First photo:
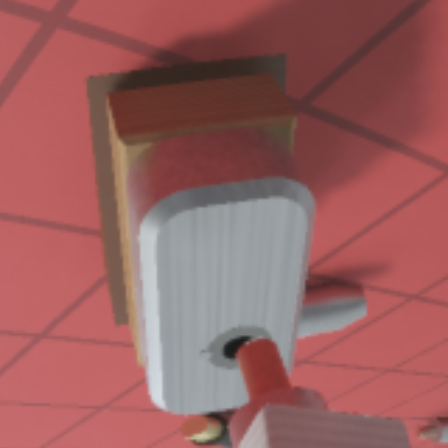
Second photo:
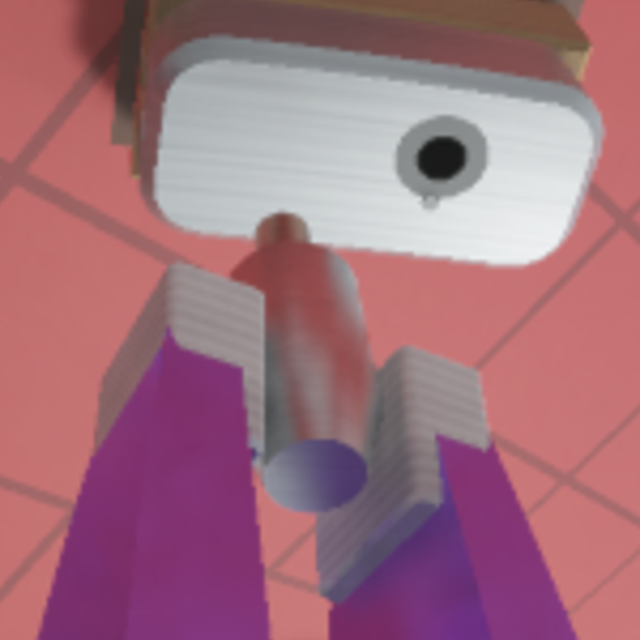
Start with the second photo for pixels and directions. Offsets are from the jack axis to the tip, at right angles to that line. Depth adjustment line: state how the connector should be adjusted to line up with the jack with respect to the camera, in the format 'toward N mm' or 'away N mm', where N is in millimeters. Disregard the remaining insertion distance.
away 5.5 mm
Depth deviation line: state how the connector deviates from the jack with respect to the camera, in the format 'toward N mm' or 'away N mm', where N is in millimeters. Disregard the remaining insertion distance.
toward 5.5 mm
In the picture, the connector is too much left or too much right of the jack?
Too much left
